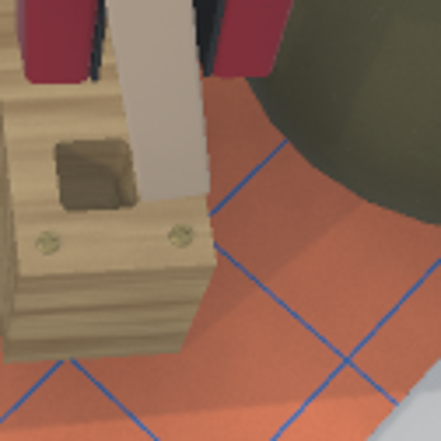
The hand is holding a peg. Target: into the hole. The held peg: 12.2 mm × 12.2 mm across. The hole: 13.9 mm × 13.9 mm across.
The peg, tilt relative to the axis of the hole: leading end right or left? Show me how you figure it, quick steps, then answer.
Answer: Leading end at (171, 168)
50 mm back along its center line: (153, 36)
If it were straight, that would be at (218, 26)
The difference has a component of 60.0 px left
At about 6.65 px/mm, that's 60.0 / 6.65 = 9.0 mm
Its rear end leans asin(9.0 / 50) = 10° that way, so its leading end points right
=> Right
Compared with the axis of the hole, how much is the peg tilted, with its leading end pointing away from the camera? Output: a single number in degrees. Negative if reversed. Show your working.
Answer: Leading end at (171, 168)
50 mm back along its center line: (153, 36)
If it were straight, that would be at (218, 26)
The difference has a component of 24.4 px towards the camera
At about 5.6 px/mm, that's 24.4 / 5.6 = 4.4 mm
Its rear end leans asin(4.4 / 50) = 5° that way, so its leading end points away from the camera
=> 5
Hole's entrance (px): (95, 174)
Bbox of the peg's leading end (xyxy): [137, 137, 205, 199]
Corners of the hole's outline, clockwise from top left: (52, 142), (128, 137), (139, 207), (61, 212)
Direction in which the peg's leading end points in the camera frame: [0.19, 0.49, 0.85]
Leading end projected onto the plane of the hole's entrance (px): (166, 182)
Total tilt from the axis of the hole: 12 degrees
